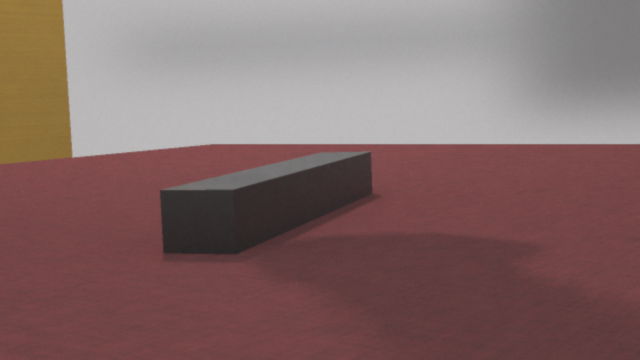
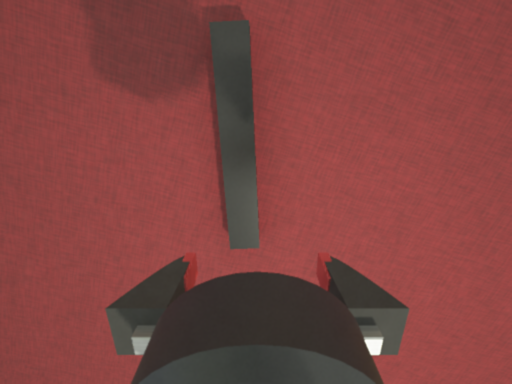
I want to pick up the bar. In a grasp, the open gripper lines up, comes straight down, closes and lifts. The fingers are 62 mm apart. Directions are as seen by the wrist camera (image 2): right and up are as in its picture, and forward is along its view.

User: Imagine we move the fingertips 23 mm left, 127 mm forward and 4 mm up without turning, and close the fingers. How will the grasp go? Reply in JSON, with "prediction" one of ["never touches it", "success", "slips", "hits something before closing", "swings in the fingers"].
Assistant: {"prediction": "success"}

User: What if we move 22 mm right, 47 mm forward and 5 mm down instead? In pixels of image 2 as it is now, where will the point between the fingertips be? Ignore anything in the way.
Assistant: (288, 252)

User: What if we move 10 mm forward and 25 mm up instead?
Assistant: (256, 213)
